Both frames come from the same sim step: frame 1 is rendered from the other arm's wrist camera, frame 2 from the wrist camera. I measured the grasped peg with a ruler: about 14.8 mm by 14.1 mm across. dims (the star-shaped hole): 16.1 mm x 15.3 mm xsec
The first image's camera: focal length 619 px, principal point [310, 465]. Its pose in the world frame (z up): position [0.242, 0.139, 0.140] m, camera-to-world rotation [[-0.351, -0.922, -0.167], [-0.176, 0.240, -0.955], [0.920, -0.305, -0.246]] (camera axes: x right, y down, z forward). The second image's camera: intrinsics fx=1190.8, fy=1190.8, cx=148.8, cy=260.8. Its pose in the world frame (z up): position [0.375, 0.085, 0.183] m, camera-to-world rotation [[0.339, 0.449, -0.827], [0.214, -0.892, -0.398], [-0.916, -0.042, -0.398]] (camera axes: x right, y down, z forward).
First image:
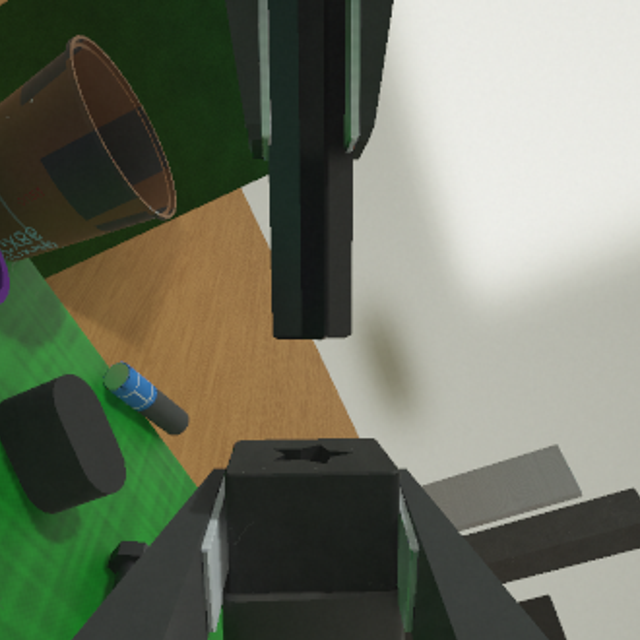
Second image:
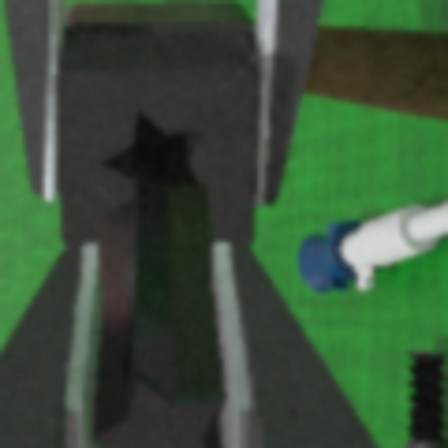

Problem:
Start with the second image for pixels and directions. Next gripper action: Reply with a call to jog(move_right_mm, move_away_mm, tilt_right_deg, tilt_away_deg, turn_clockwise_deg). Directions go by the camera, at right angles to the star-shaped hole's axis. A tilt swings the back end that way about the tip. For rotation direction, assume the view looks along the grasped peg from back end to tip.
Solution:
jog(0.0, 0.0, 0, 0, 0)
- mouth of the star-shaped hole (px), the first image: [309, 453]
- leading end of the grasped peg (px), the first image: [308, 338]
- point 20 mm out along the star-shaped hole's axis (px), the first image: [308, 344]
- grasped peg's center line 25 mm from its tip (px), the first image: [306, 187]
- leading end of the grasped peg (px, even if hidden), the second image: [158, 216]
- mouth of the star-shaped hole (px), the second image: [157, 162]
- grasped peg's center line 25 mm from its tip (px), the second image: [159, 299]
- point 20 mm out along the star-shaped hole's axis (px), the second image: [157, 213]
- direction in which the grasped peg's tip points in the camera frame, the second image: [0.00, -0.41, 0.91]
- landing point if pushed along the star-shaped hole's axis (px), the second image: [157, 162]
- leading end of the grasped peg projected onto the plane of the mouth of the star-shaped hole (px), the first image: [309, 453]
